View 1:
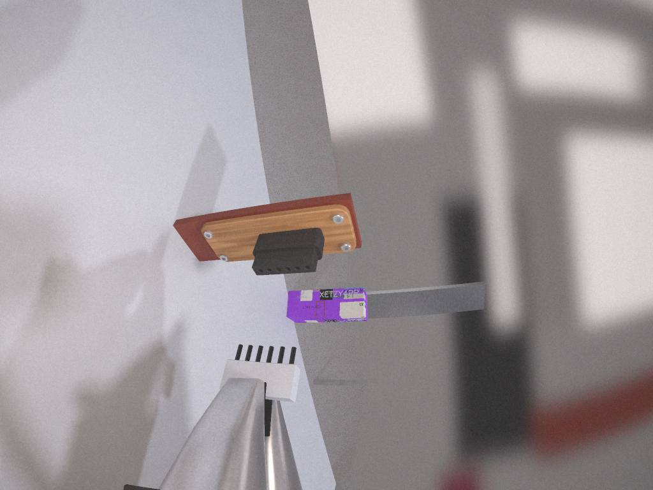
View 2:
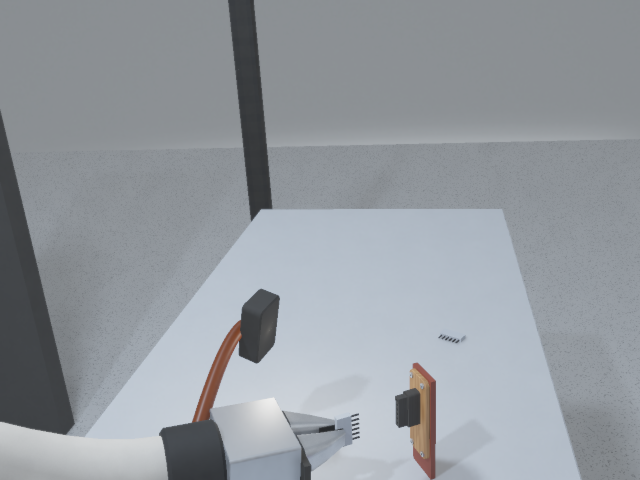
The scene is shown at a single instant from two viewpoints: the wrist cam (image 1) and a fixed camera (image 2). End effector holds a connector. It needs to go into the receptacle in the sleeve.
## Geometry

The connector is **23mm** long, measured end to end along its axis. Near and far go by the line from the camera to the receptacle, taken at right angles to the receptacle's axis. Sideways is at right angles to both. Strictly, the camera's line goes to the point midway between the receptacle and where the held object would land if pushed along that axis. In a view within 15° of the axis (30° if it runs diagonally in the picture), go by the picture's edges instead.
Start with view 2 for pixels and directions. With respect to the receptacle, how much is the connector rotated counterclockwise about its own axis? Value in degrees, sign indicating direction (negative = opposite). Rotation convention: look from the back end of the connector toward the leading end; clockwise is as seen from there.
-1

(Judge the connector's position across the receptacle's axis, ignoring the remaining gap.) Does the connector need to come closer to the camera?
No.

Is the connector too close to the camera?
Yes.
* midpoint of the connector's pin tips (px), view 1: (266, 346)
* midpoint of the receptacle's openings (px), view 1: (282, 269)
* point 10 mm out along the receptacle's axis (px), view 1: (278, 285)
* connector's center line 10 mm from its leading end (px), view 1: (261, 368)
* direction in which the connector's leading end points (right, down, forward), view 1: [0.10, -0.73, 0.68]
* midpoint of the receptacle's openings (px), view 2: (397, 412)
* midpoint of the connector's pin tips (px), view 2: (359, 425)
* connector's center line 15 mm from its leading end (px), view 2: (344, 430)
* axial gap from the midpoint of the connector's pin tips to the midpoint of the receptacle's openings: 40.5 mm
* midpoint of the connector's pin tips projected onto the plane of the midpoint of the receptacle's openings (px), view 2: (398, 414)
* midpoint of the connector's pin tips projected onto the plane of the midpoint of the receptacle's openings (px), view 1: (283, 272)

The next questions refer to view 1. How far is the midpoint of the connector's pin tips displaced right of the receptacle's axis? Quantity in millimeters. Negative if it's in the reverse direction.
0.7
